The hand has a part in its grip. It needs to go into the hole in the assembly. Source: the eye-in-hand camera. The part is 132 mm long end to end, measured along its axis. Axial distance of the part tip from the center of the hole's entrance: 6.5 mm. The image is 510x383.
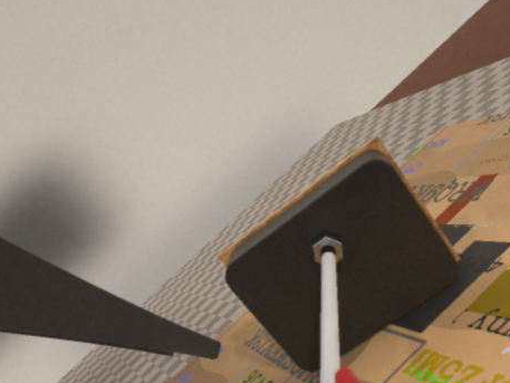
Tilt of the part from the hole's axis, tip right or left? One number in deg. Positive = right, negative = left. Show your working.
Tip at (328,258)
50 mm back along its center line: (329,304)
If it were straight, that would be at (332,302)
The difference has a component of 2.9 px left
At about 2.56 px/mm, that's 2.9 / 2.56 = 1.1 mm
Its rear end leans asin(1.1 / 50) = 1° that way, so its tip points right
Final answer: 1

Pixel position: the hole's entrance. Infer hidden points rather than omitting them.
(327,252)

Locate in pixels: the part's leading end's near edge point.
(328,252)

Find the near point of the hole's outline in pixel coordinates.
(327,244)

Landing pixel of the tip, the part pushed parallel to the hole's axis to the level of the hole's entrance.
(328,254)

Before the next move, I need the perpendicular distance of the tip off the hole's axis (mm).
0.7 mm
